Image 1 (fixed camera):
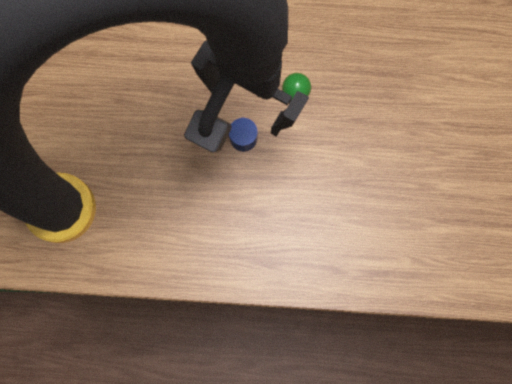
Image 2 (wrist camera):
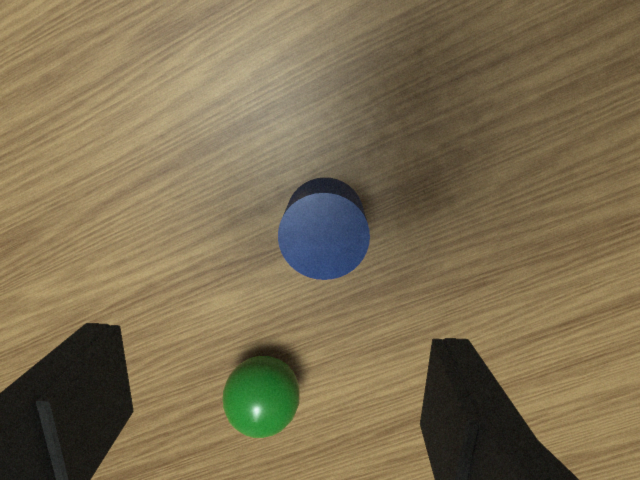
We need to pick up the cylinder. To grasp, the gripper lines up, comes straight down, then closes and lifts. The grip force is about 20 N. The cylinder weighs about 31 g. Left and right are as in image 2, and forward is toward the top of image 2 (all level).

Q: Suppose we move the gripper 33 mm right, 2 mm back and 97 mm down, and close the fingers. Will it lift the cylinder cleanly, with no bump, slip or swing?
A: No.

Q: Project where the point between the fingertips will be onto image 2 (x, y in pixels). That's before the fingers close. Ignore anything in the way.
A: (376, 238)

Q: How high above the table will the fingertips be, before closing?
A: 14 mm

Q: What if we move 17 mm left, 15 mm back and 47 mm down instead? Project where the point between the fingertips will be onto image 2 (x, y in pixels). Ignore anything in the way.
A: (247, 321)

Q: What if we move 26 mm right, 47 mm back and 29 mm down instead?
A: (370, 438)

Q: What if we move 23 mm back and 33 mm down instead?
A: (292, 367)

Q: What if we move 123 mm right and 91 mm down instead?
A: (589, 241)
